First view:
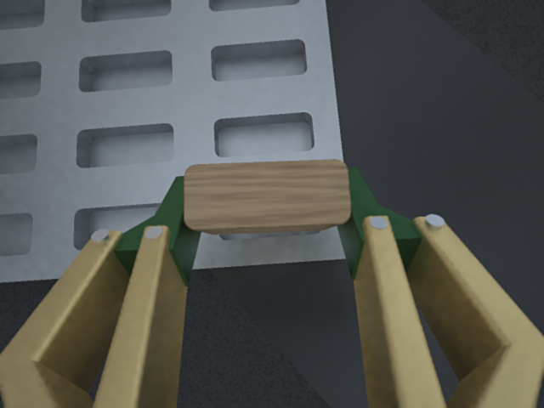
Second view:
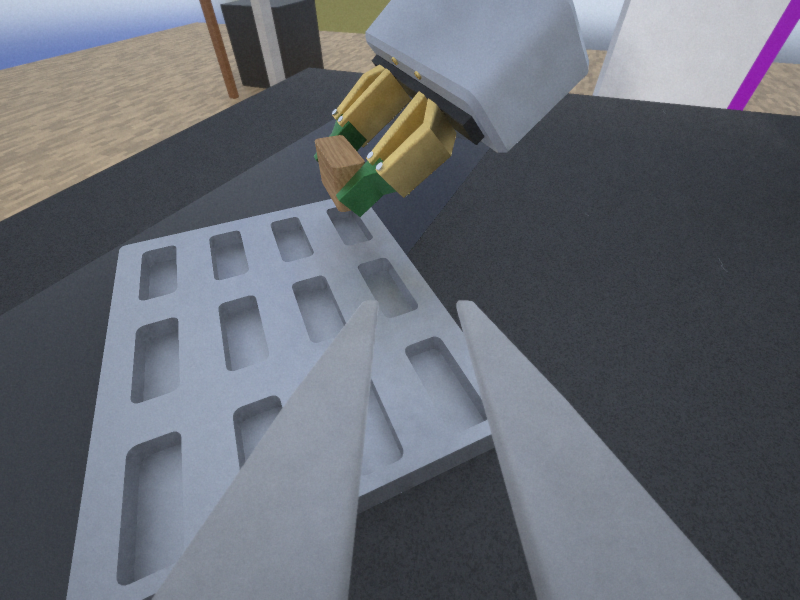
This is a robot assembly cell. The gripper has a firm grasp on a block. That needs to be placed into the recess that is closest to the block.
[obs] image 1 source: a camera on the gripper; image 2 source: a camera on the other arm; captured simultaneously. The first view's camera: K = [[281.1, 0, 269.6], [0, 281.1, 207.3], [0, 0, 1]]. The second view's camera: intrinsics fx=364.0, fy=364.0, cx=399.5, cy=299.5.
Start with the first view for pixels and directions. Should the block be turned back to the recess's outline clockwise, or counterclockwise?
counterclockwise
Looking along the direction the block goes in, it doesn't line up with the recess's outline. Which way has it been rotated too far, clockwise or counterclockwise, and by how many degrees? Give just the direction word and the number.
clockwise 1.6
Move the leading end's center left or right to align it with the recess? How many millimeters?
0.0 mm
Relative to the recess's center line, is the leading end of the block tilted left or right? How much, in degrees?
left, 2.1°
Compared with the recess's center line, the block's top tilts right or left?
right
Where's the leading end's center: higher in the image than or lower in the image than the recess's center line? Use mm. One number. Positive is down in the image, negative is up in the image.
-0.4
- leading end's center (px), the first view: x=267, y=207
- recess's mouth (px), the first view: x=269, y=215
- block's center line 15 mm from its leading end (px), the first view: x=267, y=201
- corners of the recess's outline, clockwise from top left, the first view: x=216, y=198, x=319, y=191, x=323, y=233, x=218, y=241
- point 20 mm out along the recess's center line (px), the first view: x=267, y=210
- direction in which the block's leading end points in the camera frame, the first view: [-0.01, 0.15, 0.99]
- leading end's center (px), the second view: x=344, y=192
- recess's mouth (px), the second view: x=348, y=223
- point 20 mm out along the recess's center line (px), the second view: x=345, y=199
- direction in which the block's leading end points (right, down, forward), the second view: [0.02, 0.72, 0.69]
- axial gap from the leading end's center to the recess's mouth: 25.1 mm
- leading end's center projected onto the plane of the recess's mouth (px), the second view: x=348, y=223
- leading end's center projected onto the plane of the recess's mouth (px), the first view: x=269, y=215
